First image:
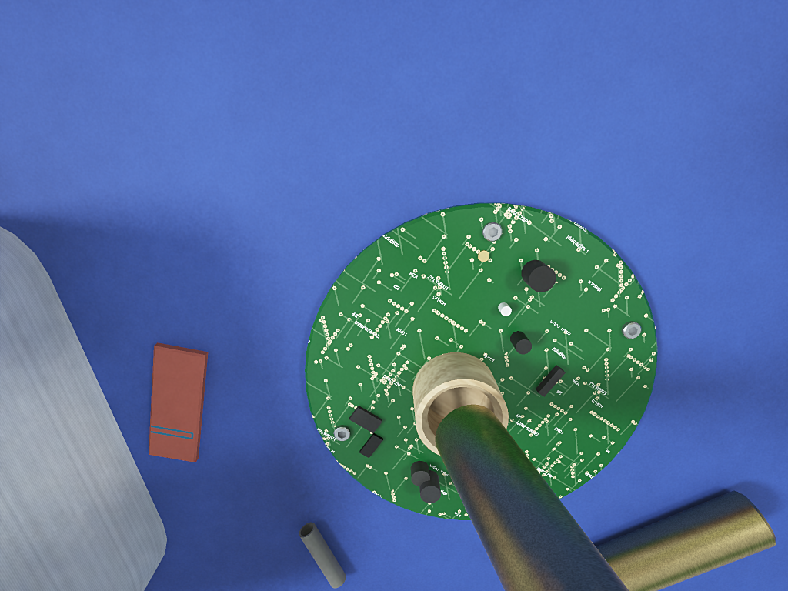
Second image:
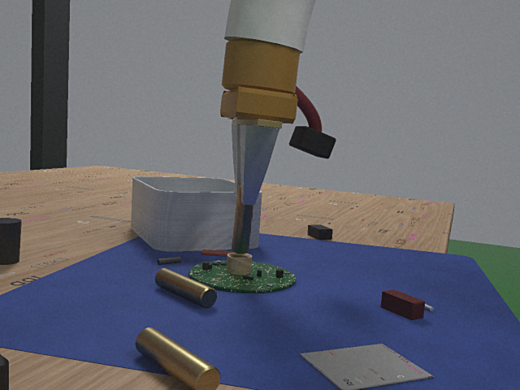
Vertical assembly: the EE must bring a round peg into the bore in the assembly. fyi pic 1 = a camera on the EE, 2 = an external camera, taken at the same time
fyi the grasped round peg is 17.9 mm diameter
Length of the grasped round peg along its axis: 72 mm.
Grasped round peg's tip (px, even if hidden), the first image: (466, 432)
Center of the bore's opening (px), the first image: (462, 420)
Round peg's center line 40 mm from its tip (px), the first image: (544, 559)
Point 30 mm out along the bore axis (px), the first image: (483, 501)
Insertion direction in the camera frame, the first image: [-0.01, -0.31, 0.95]
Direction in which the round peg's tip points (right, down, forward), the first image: [-0.21, -0.30, 0.93]
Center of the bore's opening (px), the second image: (239, 255)
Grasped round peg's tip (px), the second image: (239, 250)
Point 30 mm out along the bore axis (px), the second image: (241, 227)
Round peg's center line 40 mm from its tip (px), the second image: (243, 214)
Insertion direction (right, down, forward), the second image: [-0.07, 0.99, 0.13]
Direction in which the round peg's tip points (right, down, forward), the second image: [-0.12, 0.94, 0.32]
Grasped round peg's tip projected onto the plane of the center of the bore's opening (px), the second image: (239, 255)
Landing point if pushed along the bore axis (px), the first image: (463, 420)
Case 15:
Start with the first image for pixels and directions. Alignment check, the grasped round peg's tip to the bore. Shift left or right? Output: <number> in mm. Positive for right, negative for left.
-0.3
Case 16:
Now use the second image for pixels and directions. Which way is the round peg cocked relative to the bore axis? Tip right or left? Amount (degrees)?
Left, 3°
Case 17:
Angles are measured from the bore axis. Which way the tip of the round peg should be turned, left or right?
It should be turned to the right.
